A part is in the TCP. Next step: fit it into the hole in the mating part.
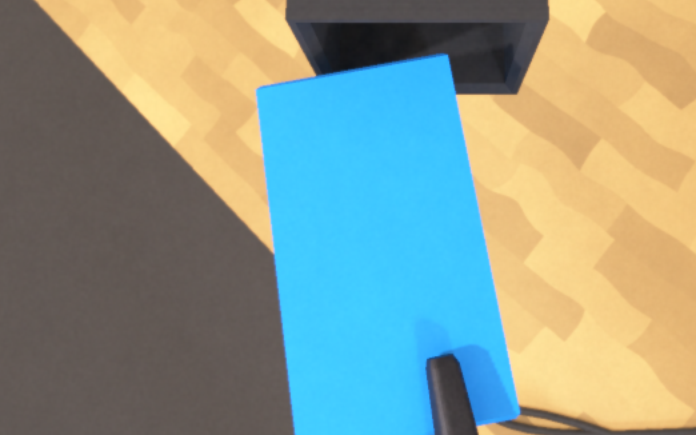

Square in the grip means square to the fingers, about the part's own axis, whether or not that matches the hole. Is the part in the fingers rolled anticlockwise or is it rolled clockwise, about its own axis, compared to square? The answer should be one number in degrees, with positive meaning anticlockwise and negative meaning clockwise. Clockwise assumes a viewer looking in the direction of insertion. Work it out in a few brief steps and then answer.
Across its tip, its midline runs from (282, 109) to (443, 80)
Square in the fingers, that would run from (281, 100) to (437, 90)
So it's rolled about 22° anticlockwise
Final answer: 22
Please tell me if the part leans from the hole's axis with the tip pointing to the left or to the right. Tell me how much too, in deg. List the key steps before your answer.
Tip at (363, 95)
50 mm back along its center line: (396, 300)
If it were straight, that would be at (356, 304)
The difference has a component of 39.8 px to the right
At about 4.36 px/mm, that's 39.8 / 4.36 = 9.1 mm
Its rear end leans asin(9.1 / 50) = 10° that way, so its tip points to the left
Final answer: 10 degrees left
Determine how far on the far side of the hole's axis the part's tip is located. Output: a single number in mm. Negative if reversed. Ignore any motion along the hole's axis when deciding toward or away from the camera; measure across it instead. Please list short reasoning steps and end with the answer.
Tip at (363, 95), hole at (419, 63)
Gap along the axis ≈ 4.1 mm
Pushed straight in, it lands at (363, 79)
Its miss has a component of 17.7 px further from the camera
Scale that way ≈ 1.31 px/mm
Offset = 17.7 / 1.31 = 13.5 mm
Final answer: 13.5
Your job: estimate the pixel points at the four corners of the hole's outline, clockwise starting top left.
(307, 26), (528, 26), (505, 90), (338, 90)
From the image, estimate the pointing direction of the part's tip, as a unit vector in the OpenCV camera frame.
[-0.18, -0.95, 0.27]
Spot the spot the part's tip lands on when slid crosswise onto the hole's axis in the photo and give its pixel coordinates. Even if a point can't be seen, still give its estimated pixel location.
(419, 79)
